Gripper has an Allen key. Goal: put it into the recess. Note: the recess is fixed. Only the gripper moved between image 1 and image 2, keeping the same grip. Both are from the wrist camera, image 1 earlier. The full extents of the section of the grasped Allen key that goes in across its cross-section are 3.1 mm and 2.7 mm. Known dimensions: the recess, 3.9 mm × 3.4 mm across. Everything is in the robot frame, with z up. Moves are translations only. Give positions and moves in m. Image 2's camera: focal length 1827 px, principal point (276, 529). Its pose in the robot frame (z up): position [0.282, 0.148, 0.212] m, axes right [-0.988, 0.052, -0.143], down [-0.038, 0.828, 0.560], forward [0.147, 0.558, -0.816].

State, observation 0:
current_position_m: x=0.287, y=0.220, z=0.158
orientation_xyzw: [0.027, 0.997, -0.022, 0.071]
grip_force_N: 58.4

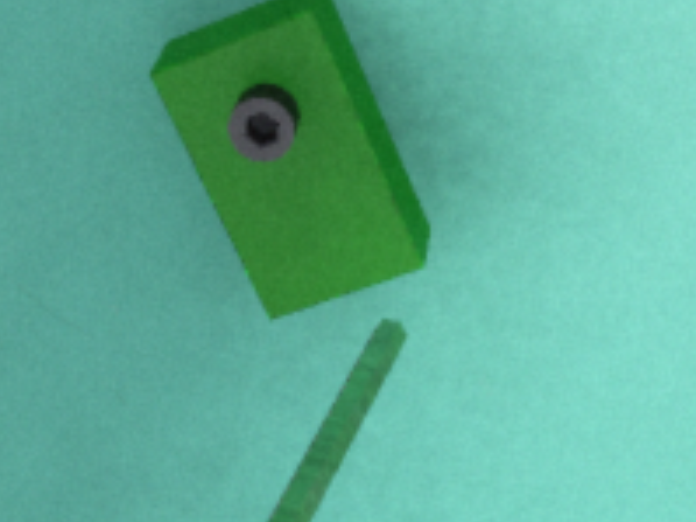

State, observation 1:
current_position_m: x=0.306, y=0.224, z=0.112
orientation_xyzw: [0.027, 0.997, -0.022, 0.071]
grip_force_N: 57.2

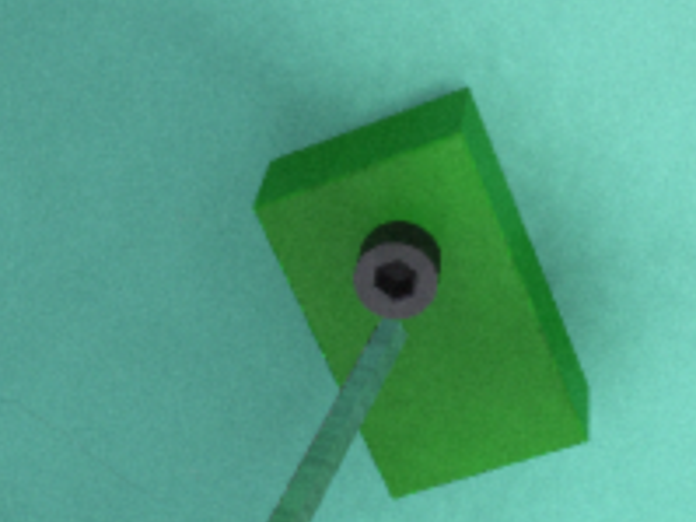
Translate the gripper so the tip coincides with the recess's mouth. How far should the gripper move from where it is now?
x=0.000, y=0.000, z=-0.009
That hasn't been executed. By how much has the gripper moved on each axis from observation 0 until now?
x=0.019, y=0.004, z=-0.046
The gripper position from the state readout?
x=0.306, y=0.224, z=0.112
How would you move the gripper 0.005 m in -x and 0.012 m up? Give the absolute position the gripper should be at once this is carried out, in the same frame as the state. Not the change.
x=0.301, y=0.224, z=0.124
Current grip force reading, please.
57.2 N
